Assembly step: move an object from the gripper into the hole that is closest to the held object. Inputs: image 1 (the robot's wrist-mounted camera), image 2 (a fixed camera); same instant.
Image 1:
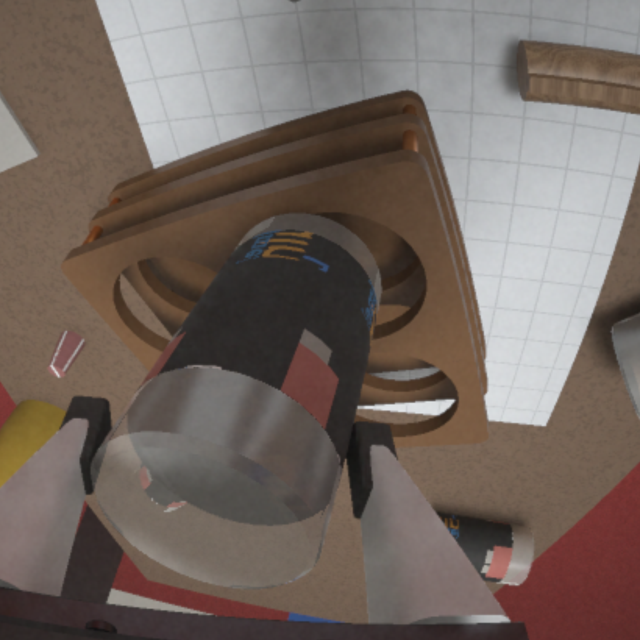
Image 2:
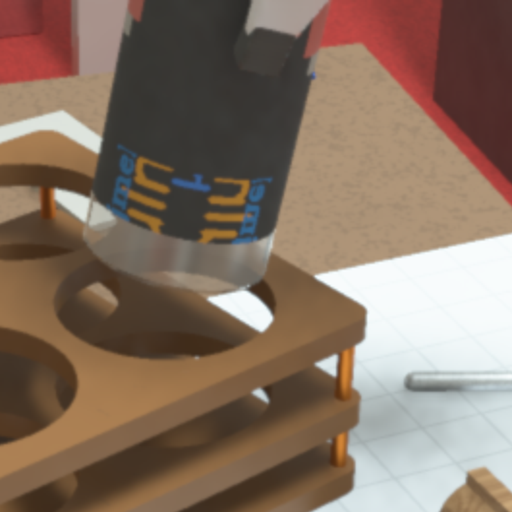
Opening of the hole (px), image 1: (340, 283)
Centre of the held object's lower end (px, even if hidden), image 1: (306, 280)
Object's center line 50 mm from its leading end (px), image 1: (267, 369)
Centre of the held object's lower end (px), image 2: (173, 257)
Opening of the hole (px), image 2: (164, 301)
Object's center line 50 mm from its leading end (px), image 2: (210, 85)
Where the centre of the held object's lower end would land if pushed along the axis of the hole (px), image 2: (172, 279)
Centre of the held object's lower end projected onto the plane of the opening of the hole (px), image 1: (309, 267)

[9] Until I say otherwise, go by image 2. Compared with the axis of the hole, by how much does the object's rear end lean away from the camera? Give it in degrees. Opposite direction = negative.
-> +7

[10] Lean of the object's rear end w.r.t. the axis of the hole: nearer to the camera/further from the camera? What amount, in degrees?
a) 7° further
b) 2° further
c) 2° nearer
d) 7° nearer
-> a

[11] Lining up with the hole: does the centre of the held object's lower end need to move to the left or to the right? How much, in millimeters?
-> Left, 2.2 mm

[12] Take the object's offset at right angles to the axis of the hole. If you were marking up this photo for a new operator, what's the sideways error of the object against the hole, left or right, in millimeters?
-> Right, 2.2 mm

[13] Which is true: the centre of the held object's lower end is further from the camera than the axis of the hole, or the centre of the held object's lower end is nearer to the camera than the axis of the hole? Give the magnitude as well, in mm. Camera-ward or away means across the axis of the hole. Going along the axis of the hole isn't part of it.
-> Further, 12.4 mm

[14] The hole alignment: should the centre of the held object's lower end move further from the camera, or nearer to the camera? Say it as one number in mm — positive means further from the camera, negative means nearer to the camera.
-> -12.4

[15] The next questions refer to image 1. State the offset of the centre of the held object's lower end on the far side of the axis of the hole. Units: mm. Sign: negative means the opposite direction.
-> -4.5

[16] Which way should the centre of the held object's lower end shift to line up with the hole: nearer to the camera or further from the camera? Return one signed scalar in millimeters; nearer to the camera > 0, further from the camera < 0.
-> -4.5
